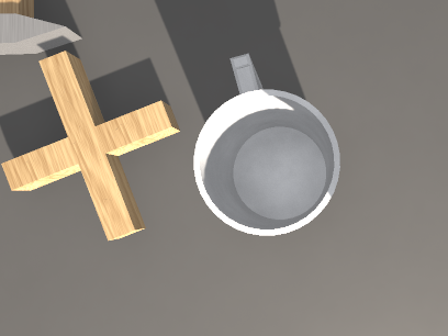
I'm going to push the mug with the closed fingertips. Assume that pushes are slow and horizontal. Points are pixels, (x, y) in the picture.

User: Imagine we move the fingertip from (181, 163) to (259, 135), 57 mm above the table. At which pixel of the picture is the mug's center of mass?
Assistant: (273, 161)

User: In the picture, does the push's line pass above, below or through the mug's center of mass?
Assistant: Above it

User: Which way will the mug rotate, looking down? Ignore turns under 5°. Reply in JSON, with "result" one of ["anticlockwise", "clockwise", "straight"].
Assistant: {"result": "clockwise"}
